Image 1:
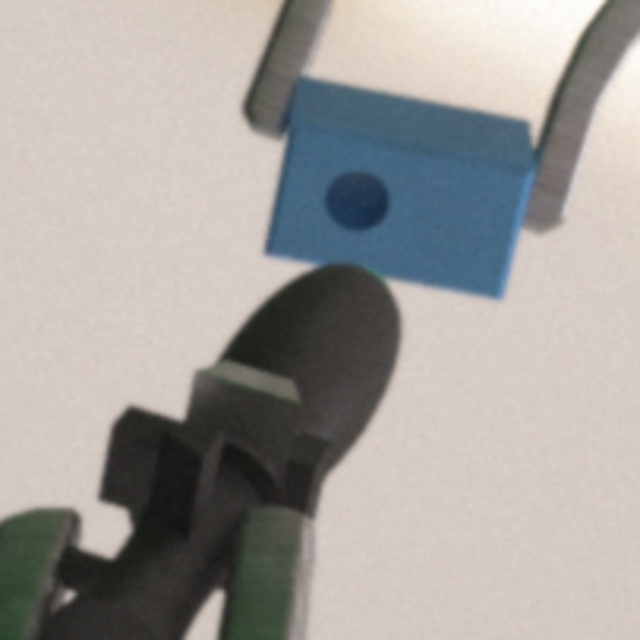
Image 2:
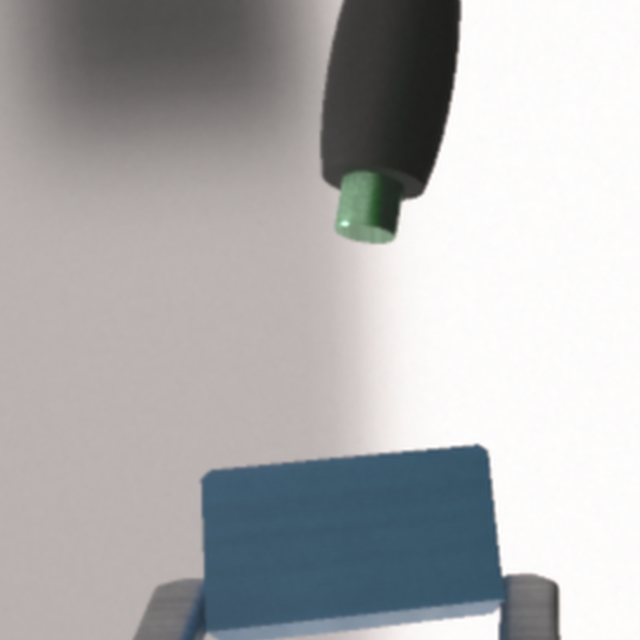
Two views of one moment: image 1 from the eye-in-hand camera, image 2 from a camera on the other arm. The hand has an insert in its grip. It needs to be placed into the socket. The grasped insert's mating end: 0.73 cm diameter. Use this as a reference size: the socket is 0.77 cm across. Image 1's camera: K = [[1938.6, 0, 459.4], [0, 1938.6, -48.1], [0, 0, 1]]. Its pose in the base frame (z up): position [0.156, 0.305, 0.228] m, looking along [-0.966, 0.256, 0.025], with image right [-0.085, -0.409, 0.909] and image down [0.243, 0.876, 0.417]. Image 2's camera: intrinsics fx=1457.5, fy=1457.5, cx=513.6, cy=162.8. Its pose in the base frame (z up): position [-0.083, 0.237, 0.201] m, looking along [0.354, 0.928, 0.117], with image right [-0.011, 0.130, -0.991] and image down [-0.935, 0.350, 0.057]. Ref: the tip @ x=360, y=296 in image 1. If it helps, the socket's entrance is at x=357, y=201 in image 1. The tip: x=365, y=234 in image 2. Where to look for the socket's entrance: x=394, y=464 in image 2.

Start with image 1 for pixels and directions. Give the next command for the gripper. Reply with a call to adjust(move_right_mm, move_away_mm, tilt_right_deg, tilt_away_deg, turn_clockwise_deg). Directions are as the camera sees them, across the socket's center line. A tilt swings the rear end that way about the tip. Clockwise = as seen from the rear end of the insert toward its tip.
adjust(-1.3, 0.9, 13, 4, 0)
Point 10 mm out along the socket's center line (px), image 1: x=353, y=237
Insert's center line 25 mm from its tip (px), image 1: x=290, y=395
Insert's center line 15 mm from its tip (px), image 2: x=385, y=114
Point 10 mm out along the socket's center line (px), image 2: x=387, y=374
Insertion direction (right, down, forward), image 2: [0.11, 0.92, -0.36]
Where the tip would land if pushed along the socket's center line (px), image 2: x=383, y=463
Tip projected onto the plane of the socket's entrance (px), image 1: x=369, y=195
